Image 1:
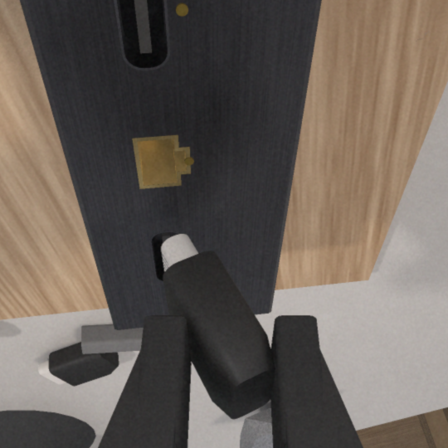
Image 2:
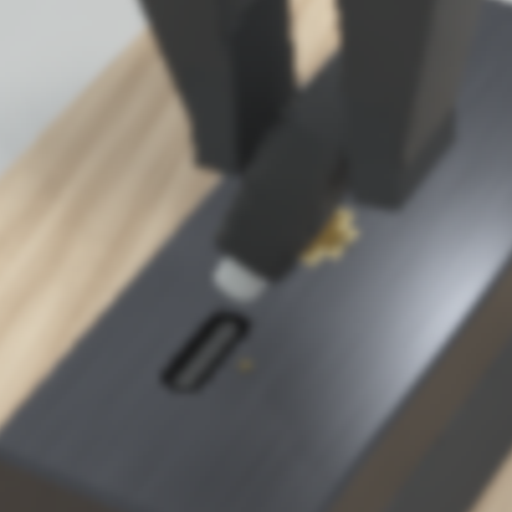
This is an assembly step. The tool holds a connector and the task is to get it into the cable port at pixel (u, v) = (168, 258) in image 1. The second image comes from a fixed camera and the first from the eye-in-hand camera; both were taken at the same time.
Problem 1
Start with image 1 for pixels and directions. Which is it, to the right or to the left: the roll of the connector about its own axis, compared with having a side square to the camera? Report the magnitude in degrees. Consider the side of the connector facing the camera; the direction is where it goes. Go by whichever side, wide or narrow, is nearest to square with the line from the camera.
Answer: Right, 13°

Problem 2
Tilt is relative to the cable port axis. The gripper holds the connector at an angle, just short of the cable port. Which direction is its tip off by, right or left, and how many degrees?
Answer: Left, 19 degrees

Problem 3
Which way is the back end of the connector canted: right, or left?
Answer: It's canted right.

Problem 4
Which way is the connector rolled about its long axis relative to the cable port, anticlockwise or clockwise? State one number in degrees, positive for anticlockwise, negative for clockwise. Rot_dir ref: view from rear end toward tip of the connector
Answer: 1

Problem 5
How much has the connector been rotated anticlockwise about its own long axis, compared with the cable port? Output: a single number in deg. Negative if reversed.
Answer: 1

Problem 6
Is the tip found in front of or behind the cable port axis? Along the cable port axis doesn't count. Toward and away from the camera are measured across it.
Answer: In front

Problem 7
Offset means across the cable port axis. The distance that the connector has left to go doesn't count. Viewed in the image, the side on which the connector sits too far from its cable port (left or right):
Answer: Right

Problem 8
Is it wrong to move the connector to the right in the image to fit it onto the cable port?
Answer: Yes

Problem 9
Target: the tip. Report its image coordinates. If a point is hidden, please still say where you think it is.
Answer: x=177, y=262

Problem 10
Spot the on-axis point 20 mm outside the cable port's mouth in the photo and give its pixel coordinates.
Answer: x=175, y=324

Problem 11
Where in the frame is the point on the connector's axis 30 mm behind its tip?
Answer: x=238, y=370

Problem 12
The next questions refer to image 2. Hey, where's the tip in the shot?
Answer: x=259, y=255

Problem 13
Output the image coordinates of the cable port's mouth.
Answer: x=206, y=351

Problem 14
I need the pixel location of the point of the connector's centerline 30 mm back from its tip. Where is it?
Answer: x=328, y=126

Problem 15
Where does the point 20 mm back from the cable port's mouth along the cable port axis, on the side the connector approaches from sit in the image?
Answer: x=211, y=247

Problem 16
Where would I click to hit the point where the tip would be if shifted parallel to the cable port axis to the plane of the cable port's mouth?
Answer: x=255, y=310

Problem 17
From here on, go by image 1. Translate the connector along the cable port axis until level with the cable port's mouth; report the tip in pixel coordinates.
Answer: x=173, y=227
